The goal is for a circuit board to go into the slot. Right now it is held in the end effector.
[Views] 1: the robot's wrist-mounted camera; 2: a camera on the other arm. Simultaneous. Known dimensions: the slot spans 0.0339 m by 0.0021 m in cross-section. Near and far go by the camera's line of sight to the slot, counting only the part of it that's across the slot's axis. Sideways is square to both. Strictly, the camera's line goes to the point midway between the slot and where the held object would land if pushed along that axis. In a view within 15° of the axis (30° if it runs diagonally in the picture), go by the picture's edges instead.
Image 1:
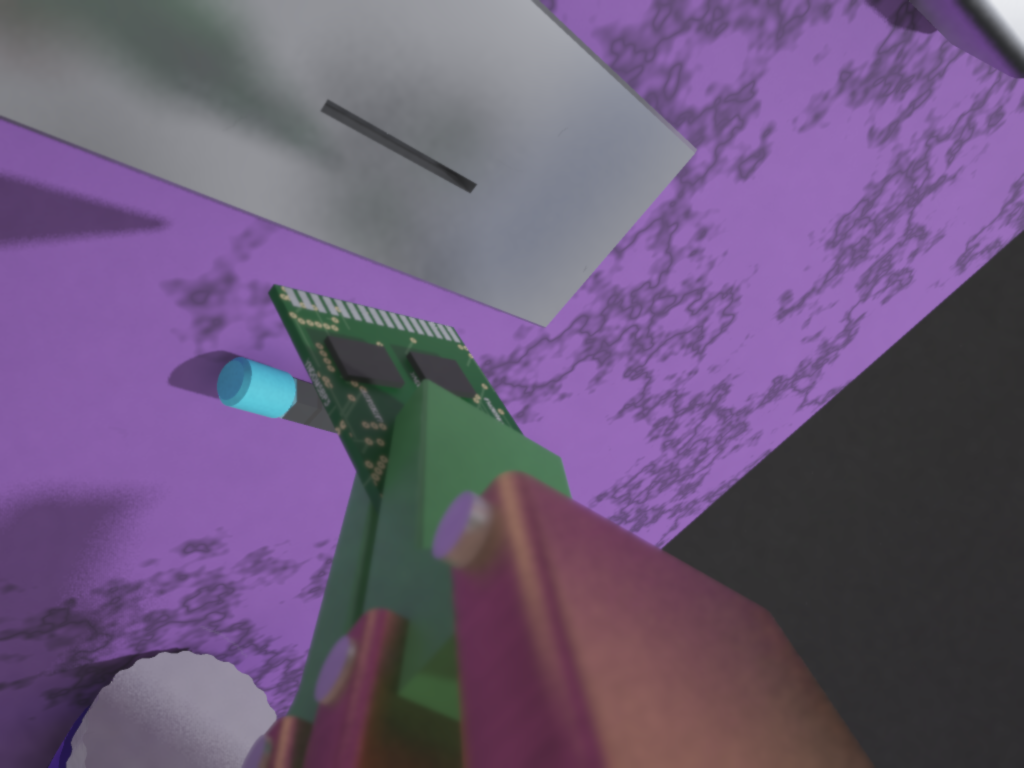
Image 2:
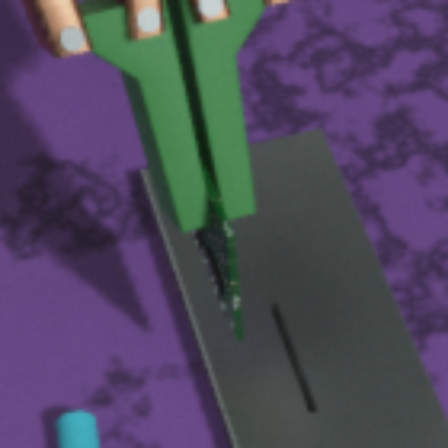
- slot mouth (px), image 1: [406, 151]
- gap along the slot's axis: 25.6 mm
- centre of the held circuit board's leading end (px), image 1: [370, 311]
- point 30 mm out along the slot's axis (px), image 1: [493, 259]
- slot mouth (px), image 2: [292, 356]
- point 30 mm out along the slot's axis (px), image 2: [295, 285]
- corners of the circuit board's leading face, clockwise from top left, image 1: [273, 282], [452, 326], [447, 333], [267, 291]
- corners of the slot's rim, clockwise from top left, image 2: [268, 304], [276, 302], [318, 411], [309, 413]
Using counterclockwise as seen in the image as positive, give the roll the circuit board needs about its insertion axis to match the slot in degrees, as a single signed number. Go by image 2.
-3
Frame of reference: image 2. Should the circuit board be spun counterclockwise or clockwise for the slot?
Clockwise
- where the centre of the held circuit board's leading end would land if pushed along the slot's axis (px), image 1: [309, 211]
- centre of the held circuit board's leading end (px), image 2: [216, 283]
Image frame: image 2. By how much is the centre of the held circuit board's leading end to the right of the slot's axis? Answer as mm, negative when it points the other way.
-18.5
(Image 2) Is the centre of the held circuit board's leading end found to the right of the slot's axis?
no
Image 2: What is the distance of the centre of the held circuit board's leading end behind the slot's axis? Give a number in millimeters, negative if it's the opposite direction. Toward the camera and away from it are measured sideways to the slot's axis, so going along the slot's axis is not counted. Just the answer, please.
3.8
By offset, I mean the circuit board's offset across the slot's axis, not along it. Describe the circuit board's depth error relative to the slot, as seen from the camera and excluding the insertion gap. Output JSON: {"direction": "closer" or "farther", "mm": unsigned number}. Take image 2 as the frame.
{"direction": "farther", "mm": 3.8}
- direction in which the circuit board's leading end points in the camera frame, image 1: [-0.49, -0.72, 0.49]
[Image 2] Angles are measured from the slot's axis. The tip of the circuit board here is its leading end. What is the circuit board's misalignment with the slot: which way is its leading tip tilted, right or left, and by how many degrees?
Right, 2 degrees
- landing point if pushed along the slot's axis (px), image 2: [219, 344]
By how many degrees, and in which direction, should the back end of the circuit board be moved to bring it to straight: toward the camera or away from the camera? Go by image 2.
3°, away from the camera
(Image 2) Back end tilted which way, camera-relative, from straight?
Toward the camera.
